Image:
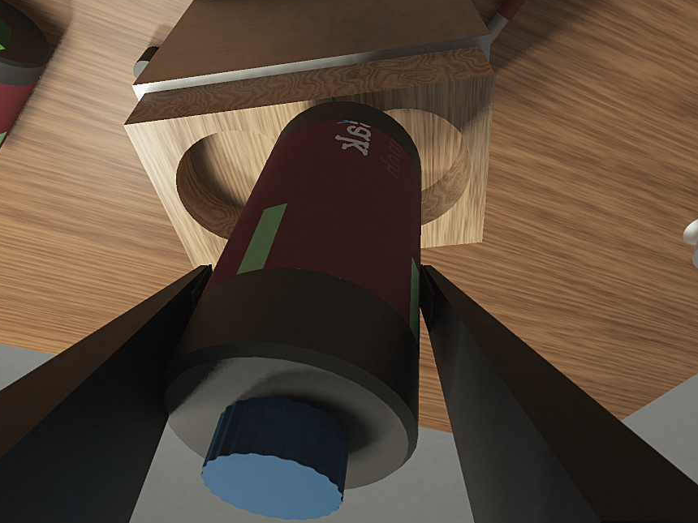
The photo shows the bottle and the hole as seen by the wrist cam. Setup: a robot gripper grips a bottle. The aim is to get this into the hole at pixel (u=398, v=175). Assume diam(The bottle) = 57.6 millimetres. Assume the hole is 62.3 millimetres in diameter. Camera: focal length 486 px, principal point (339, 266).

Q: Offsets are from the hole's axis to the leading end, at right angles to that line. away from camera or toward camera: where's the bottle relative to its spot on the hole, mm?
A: toward camera, 17 mm
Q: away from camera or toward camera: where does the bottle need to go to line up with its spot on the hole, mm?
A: away from camera, 17 mm
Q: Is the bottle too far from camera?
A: No
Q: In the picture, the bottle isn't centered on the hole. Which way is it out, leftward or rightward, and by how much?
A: Leftward, 21 mm
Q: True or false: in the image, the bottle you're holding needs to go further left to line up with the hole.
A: False
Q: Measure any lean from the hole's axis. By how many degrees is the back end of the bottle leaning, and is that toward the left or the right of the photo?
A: 7°, toward the left.
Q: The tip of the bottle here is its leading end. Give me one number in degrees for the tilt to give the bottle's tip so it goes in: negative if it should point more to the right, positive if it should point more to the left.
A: +7°
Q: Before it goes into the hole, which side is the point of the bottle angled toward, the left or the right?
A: It's angled toward the right.
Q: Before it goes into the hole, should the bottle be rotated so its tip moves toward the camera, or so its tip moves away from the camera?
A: It should be rotated so its tip moves toward the camera.
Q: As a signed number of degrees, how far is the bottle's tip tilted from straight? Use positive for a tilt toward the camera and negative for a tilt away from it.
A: -4°
